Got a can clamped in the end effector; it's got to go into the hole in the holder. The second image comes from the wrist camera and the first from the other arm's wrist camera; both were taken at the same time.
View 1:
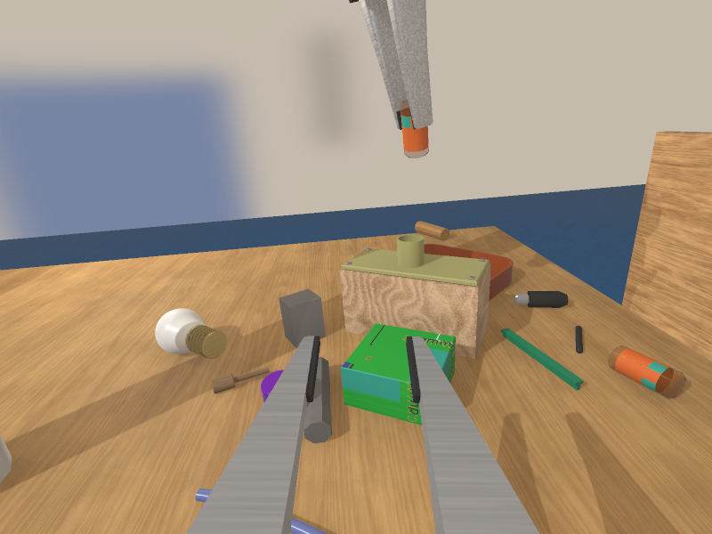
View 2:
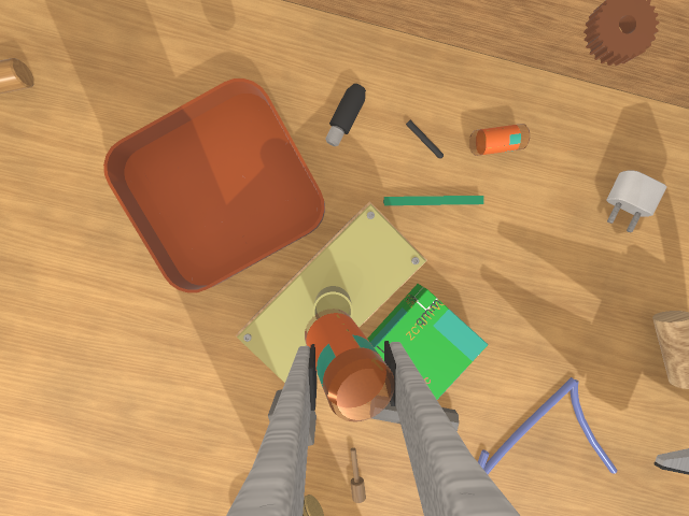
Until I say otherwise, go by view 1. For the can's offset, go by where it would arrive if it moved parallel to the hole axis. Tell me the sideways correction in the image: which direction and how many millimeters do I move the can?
Left, 6.8 mm
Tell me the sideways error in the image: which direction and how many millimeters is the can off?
Right, 6.8 mm
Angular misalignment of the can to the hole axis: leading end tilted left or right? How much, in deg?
Right, 3°
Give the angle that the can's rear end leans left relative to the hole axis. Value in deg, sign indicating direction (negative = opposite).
3
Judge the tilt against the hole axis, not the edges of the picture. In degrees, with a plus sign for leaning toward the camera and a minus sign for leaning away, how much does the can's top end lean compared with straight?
+17°
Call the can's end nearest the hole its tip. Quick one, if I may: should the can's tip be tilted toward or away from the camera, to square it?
Toward
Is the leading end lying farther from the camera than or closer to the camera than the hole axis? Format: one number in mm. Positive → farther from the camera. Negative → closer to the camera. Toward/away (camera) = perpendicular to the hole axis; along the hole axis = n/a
4.8
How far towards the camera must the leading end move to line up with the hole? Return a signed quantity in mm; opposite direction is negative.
4.8
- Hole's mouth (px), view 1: [410, 238]
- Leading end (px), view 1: [416, 154]
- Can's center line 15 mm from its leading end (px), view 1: [415, 136]
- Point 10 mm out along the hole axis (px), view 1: [410, 227]
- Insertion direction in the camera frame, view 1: [0.07, 0.93, 0.36]
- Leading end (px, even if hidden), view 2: [329, 331]
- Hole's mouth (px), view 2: [332, 311]
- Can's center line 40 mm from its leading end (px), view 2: [360, 387]
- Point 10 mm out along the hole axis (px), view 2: [332, 315]
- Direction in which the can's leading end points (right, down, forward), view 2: [-0.27, -0.23, 0.93]
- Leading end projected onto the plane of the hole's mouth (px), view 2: [330, 298]
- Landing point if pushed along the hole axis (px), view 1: [417, 236]
